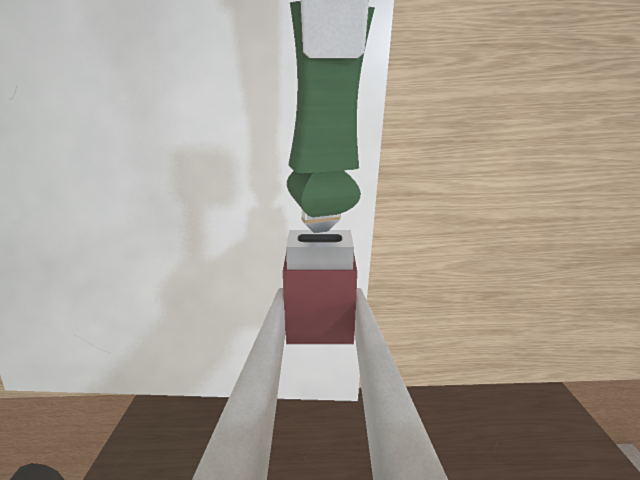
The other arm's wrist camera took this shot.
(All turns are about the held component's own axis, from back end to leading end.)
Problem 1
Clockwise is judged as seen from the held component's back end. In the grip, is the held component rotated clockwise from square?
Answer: No
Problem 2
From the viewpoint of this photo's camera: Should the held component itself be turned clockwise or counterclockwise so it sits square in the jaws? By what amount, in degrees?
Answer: Clockwise, 21°
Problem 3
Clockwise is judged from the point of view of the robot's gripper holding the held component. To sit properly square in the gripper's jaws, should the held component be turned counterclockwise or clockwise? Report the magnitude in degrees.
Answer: Clockwise, 21°
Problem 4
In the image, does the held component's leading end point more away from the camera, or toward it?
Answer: Away
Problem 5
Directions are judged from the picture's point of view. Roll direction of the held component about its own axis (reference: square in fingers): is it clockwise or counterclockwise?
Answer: Counterclockwise
